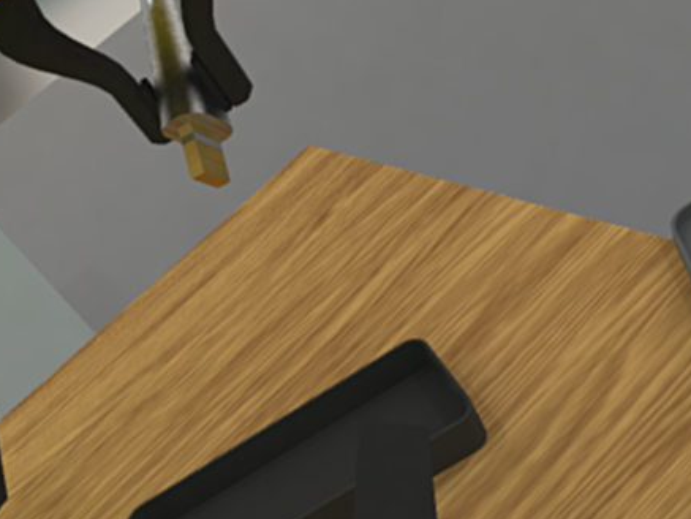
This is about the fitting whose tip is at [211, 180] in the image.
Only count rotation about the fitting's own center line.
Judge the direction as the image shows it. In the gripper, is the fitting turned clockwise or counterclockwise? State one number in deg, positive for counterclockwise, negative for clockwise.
+7
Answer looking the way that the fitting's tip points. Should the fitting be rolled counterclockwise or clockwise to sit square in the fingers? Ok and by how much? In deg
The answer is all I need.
7° counterclockwise
